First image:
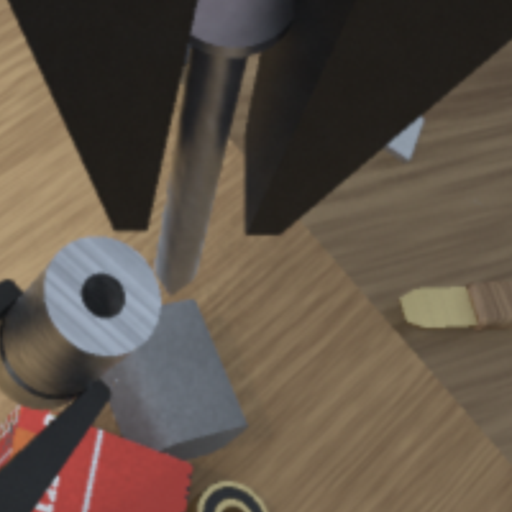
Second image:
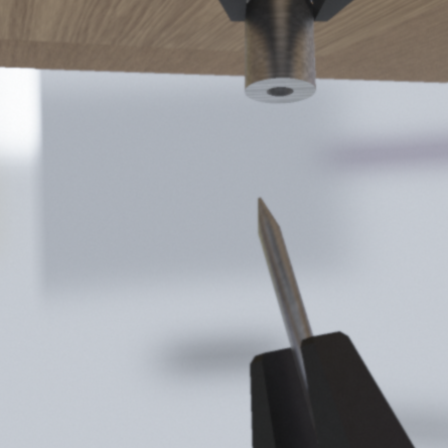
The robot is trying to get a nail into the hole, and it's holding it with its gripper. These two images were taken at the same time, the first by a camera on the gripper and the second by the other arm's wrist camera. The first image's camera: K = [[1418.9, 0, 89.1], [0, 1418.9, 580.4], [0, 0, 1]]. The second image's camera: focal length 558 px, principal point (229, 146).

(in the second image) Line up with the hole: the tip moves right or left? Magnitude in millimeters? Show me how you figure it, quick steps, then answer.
Tip at (259, 197), hole at (280, 91)
Gap along the axis ≈ 19.2 mm
Pushed straight in, it lands at (258, 81)
Its miss has a component of 21.6 px left
Scale that way ≈ 6.0 px/mm
Offset = 21.6 / 6.0 = 3.6 mm
Answer: 3.6 mm right
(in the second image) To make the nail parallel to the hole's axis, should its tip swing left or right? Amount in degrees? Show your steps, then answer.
Tip at (259, 197)
20 mm back along its center line: (298, 329)
If it were straight, that would be at (260, 334)
The difference has a component of 37.8 px right
At about 7.06 px/mm, that's 37.8 / 7.06 = 5.4 mm
Its rear end leans asin(5.4 / 20) = 16° that way, so its tip points left
Answer: 16 degrees right
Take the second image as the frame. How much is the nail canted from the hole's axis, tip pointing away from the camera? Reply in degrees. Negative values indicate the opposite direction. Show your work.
If it were straight, the nail would be seen about 80° from end-on
It's seen about 72° from end-on
Its rear end leans 80 - 72 = 8° towards the camera, so its tip points away from the camera
Answer: 8
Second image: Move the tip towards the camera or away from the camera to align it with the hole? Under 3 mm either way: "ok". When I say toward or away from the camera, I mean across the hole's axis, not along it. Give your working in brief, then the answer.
The second image: tip at (259, 197), hole at (280, 91)
The first image: tip at (170, 293), hole at (103, 295)
Let g be the gap along the axis, d the offset away from the second image's camera, and s the offset to the right in the second image
s ≈ -3.6 mm
In the second image it looks 16.2 mm out along the axis: 0.94 g + 0.35 d + 0.01 s = 16.2
In the first image it looks 4.3 mm out along the axis: 0.45 g + 0.89 d - 0.04 s = 4.3
Solving: g = 19.1 mm, d = -5.0 mm
Answer: Away
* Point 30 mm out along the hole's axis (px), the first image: (227, 175)
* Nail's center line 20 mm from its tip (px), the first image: (193, 180)
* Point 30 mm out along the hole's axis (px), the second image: (283, 271)
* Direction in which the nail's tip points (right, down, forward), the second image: [-0.25, -0.88, 0.40]
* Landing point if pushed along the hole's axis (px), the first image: (98, 355)
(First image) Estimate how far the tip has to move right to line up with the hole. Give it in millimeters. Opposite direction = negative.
0.5
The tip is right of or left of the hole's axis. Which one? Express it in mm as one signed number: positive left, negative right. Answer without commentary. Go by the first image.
0.5
